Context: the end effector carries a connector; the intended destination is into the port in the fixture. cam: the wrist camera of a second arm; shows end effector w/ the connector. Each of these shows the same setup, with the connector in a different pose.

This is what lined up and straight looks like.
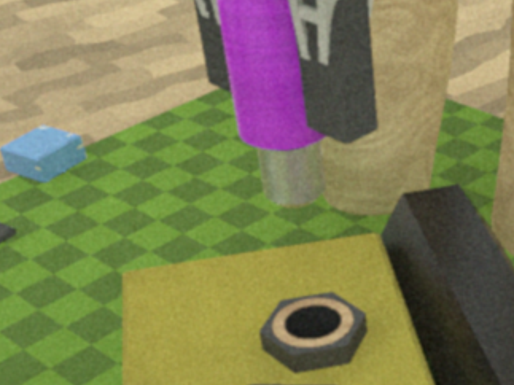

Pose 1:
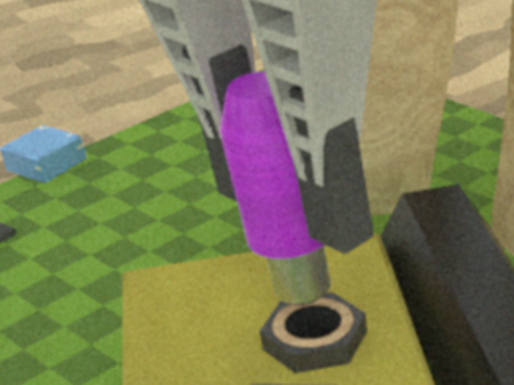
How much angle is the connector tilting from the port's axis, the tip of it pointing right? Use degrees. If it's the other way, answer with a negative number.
4
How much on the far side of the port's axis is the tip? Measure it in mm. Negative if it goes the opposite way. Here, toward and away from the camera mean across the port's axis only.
1.3
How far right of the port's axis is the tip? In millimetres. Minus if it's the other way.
-0.9
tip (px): (304, 293)

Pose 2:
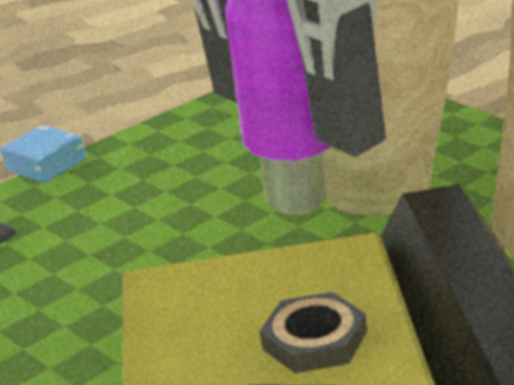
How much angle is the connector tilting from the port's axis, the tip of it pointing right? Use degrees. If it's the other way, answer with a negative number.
-2
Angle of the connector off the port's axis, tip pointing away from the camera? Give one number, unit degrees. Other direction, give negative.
3
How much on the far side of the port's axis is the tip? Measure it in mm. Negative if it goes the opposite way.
-0.1
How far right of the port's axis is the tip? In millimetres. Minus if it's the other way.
0.0
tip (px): (296, 203)
